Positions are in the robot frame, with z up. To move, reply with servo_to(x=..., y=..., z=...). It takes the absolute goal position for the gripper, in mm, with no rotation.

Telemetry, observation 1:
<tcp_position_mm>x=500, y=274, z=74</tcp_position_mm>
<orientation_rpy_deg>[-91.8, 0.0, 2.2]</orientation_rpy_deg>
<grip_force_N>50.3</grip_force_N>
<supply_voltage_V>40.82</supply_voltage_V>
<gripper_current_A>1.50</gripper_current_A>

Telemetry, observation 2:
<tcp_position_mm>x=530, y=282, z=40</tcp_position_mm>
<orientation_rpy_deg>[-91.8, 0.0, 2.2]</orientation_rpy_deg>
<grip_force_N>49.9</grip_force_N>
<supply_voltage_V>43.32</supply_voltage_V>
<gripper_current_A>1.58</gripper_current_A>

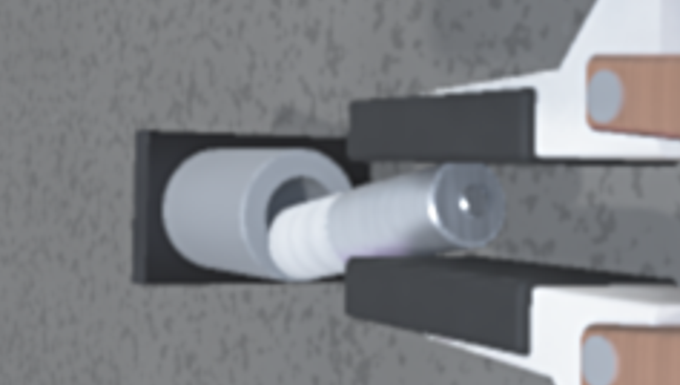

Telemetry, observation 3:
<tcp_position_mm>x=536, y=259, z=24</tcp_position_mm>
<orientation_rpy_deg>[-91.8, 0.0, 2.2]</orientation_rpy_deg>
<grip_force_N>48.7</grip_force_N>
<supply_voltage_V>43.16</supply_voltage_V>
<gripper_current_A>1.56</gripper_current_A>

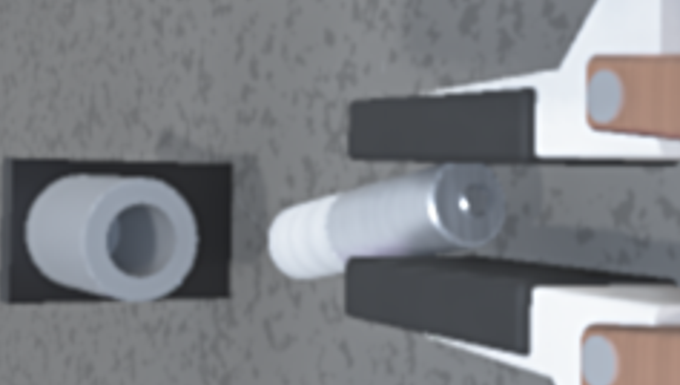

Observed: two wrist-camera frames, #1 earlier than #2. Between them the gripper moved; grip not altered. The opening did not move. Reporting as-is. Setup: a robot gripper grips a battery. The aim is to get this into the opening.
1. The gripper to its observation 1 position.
servo_to(x=500, y=274, z=74)
